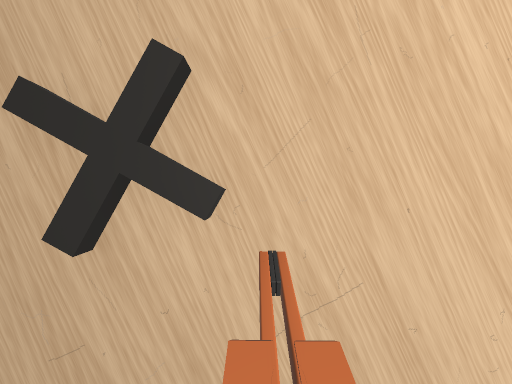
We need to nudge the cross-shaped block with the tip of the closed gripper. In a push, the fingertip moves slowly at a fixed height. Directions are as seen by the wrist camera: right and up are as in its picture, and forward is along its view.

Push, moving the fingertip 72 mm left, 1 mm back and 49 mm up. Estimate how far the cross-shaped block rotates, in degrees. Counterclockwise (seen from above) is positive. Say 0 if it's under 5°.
0

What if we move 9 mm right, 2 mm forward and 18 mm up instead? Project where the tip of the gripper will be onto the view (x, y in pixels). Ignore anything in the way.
[285, 226]

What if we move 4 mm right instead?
[278, 256]

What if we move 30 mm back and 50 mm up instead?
[276, 167]
